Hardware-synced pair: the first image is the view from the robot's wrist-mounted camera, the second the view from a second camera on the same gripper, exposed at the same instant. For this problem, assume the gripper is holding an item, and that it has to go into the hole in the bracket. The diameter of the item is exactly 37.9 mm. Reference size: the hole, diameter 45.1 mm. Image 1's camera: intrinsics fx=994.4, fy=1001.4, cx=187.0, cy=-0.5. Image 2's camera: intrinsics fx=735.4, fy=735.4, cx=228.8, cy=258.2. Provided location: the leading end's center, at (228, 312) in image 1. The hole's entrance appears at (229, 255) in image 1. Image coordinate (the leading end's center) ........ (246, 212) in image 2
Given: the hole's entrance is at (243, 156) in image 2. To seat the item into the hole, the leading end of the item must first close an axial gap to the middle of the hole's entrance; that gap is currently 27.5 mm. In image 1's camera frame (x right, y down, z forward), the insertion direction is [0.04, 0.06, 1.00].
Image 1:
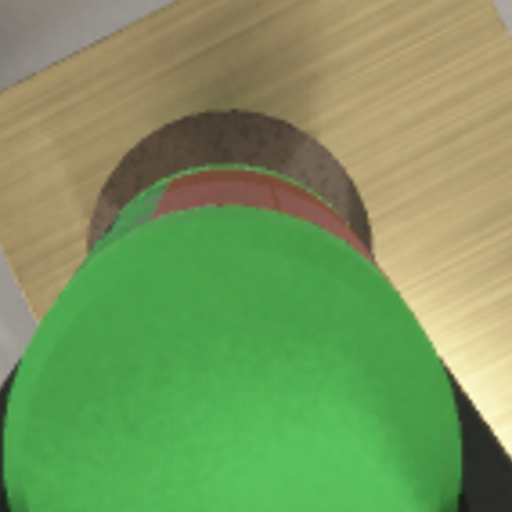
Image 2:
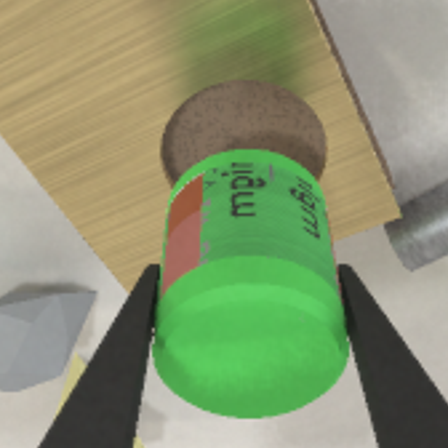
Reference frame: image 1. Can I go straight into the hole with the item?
Yes. It's lined up and straight, so guide it straight in.
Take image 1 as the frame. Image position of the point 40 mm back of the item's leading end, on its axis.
(230, 426)
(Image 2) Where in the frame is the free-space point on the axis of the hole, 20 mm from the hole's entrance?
(245, 199)
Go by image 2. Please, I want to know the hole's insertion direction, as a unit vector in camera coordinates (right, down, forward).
[0.00, -0.65, 0.76]
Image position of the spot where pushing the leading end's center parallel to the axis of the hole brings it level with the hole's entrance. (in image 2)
(244, 150)
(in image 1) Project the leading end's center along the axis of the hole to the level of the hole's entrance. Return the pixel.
(228, 267)
